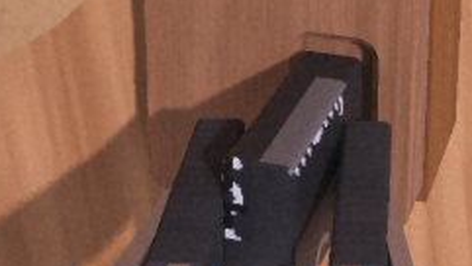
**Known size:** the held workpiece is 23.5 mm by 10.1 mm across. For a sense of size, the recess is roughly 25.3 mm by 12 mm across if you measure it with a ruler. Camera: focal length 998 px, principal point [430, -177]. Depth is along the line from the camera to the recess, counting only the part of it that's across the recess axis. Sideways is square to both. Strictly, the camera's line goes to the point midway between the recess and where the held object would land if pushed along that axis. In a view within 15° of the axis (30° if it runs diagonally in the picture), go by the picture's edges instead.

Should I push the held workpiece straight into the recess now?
Yes. It's lined up and straight, so slide it straight in.
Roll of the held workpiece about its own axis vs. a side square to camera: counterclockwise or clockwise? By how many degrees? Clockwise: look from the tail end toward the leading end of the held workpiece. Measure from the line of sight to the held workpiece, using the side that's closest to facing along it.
counterclockwise, 27 degrees
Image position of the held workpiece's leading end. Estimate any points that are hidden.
[331, 119]
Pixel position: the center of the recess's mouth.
[332, 115]
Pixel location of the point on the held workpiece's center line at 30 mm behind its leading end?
[261, 237]
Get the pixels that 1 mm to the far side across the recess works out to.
5.3
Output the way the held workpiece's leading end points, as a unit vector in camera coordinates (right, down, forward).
[0.21, -0.23, 0.95]
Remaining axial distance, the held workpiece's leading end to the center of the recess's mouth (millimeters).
1.1 mm
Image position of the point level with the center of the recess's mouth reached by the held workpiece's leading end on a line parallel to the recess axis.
[333, 115]
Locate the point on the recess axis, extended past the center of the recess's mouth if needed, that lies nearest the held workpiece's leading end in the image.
[330, 118]
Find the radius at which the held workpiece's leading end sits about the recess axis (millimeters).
0.2 mm
